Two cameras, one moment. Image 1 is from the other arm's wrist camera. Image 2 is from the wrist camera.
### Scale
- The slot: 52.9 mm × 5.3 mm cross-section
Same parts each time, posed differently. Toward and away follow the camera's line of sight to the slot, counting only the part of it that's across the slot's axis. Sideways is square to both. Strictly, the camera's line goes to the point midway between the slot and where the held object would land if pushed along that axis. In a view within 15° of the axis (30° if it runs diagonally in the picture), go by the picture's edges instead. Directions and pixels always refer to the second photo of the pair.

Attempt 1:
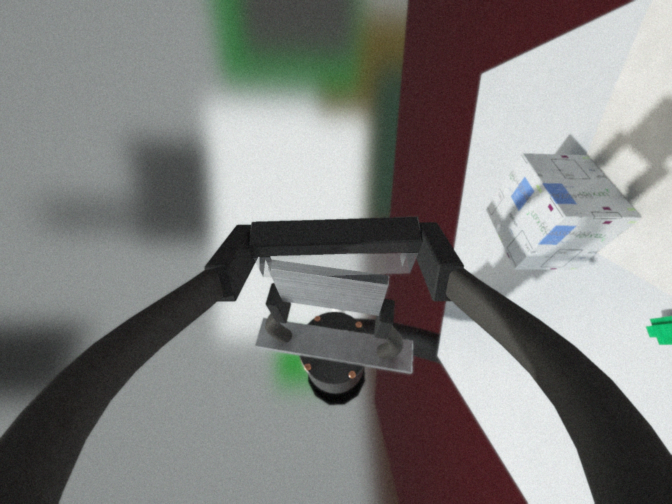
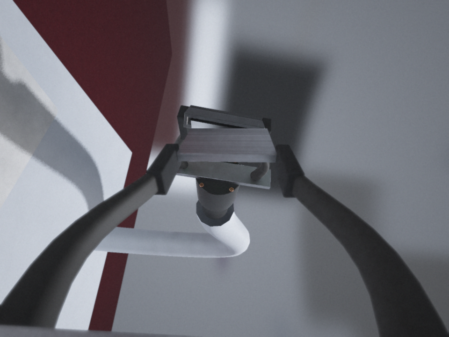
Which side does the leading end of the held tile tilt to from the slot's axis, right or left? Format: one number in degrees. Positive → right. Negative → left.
0.0

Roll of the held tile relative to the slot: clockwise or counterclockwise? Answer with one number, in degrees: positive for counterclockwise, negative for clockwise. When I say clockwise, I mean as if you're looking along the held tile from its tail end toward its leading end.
+10.6

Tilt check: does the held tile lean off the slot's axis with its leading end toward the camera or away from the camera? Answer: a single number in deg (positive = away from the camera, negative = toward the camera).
0.0

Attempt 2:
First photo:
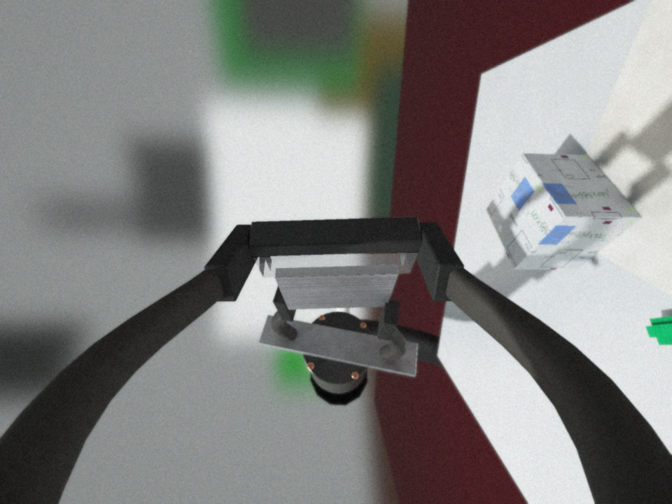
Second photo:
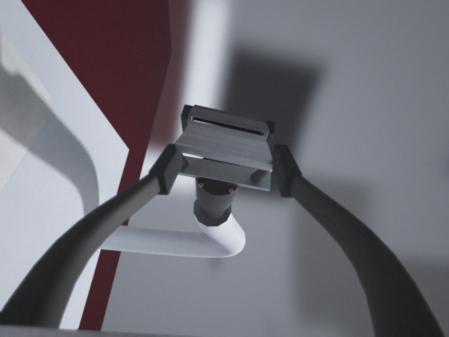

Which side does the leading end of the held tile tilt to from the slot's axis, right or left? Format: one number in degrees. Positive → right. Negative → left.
0.0

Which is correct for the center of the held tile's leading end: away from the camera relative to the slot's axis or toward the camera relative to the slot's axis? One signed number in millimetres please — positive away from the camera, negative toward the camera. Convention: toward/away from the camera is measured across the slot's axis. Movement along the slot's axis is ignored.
-0.1

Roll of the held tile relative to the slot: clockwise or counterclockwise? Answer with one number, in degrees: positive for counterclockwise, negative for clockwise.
0.0

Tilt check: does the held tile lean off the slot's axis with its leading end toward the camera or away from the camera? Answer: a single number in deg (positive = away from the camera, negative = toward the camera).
0.0

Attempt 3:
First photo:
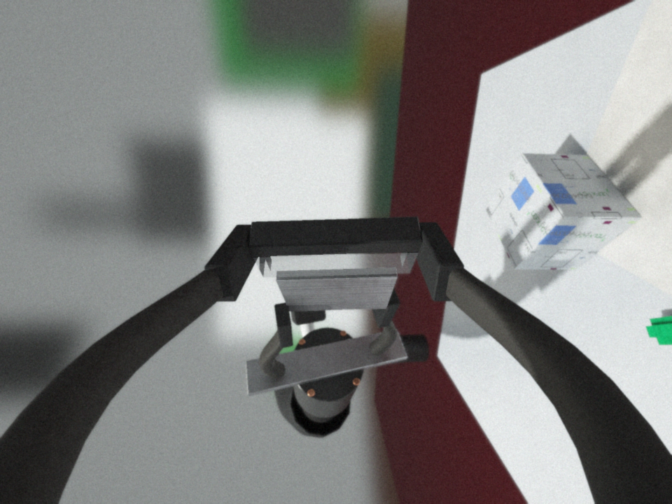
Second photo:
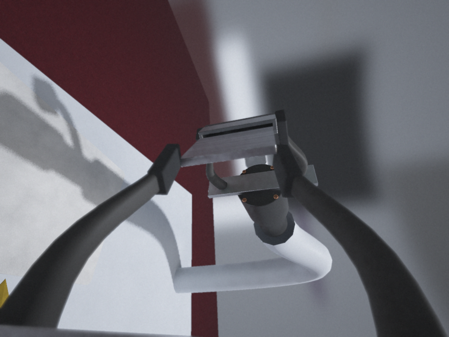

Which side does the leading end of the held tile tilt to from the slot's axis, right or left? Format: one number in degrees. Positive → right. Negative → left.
0.0

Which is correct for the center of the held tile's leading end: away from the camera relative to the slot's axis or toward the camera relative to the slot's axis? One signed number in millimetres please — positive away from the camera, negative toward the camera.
0.0

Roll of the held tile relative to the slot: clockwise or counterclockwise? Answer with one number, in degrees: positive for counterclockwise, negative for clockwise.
0.0

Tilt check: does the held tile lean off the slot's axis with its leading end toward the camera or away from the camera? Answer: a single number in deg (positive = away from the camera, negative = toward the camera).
-0.1

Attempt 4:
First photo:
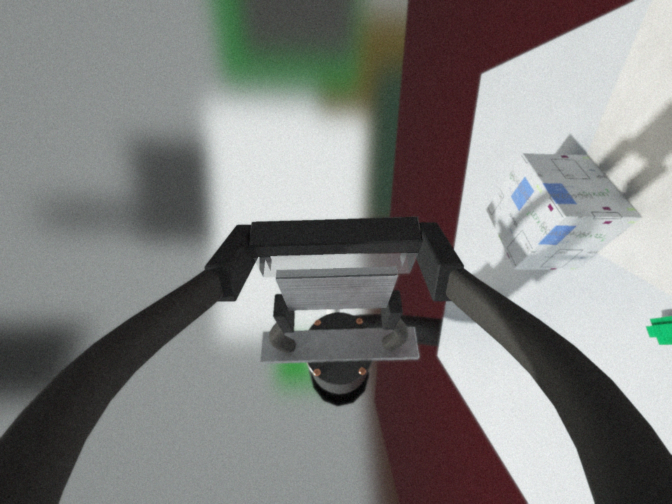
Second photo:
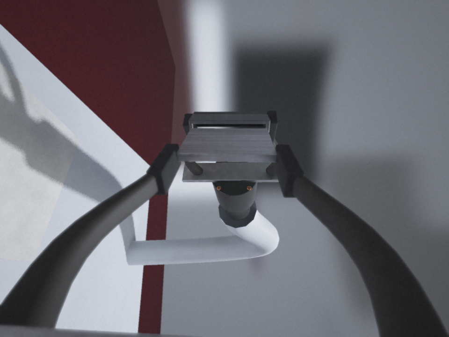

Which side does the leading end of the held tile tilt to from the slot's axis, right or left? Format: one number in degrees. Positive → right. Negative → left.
0.0

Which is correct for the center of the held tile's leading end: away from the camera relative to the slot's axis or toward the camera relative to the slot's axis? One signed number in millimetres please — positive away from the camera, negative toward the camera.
0.0

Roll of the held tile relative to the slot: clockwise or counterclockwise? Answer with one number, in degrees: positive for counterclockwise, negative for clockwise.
0.0

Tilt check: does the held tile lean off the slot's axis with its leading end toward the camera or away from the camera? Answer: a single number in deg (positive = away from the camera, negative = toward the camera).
0.0

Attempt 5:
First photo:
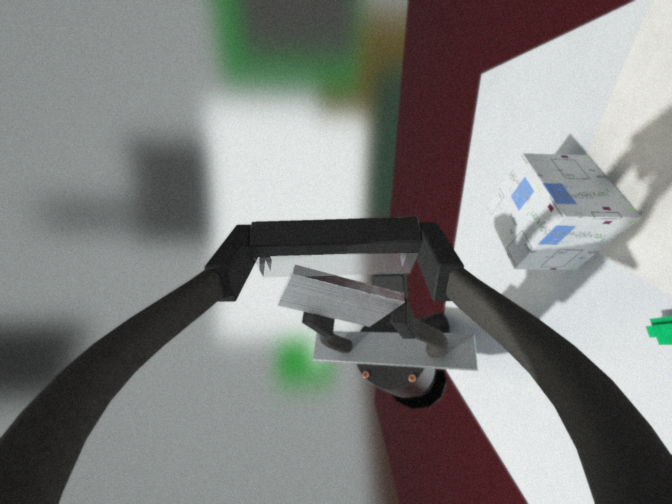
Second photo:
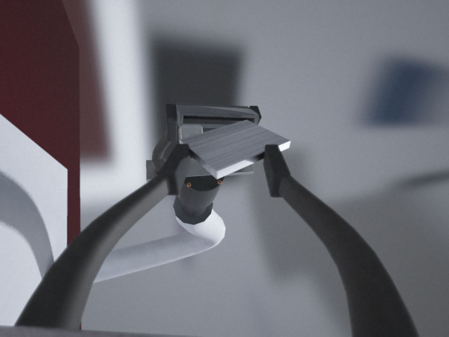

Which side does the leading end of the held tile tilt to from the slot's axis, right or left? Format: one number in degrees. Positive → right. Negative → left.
-19.7

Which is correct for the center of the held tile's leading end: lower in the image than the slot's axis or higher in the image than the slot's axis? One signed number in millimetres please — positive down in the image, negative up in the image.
+2.2

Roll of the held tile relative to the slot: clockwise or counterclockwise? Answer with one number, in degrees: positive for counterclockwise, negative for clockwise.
+8.2

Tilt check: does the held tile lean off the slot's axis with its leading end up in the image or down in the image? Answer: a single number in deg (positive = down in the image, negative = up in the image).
-2.2

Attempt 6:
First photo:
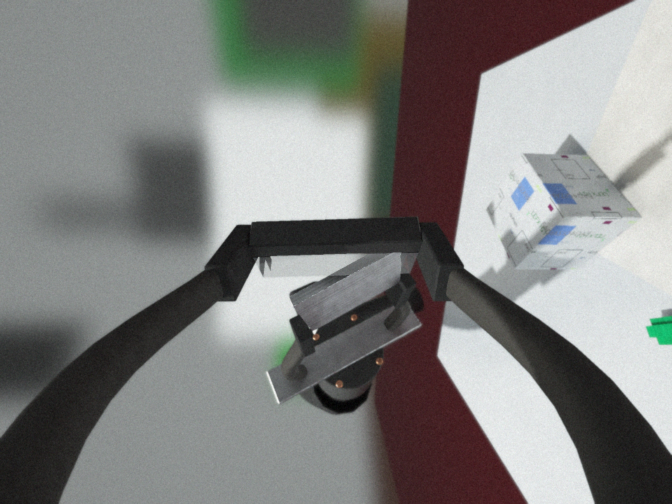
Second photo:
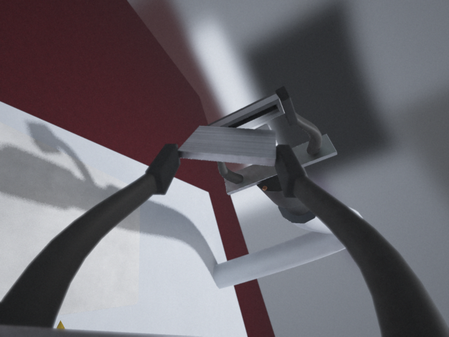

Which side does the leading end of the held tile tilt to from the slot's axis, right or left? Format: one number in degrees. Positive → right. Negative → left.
+6.6

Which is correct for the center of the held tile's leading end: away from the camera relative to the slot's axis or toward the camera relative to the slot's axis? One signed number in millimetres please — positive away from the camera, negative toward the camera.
+3.6

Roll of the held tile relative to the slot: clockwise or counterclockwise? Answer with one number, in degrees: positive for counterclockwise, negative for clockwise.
-26.3

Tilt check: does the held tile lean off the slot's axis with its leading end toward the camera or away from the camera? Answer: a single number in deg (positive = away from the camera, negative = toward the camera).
-2.4
